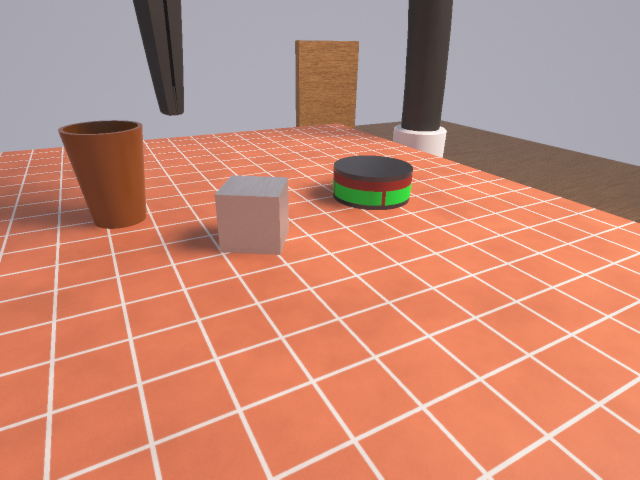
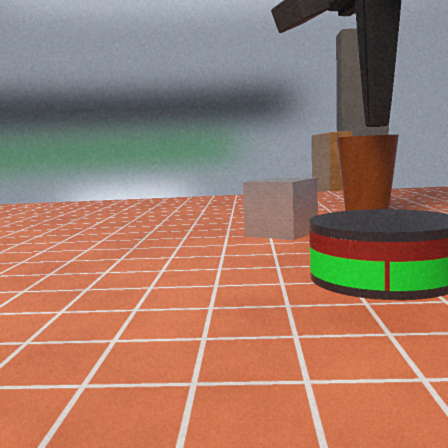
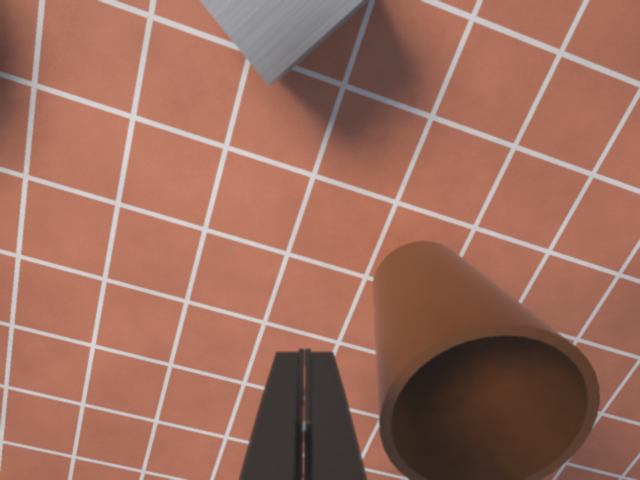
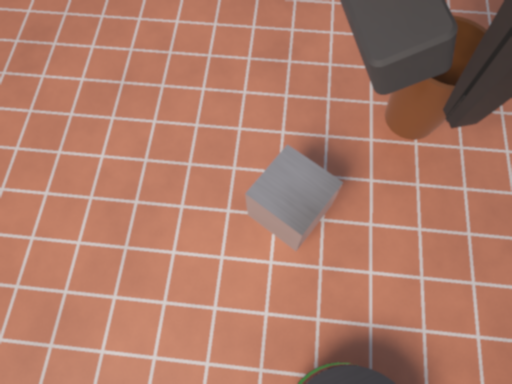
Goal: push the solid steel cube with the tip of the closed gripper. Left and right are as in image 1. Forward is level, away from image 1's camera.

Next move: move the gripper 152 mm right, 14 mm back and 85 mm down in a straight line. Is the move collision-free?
Yes
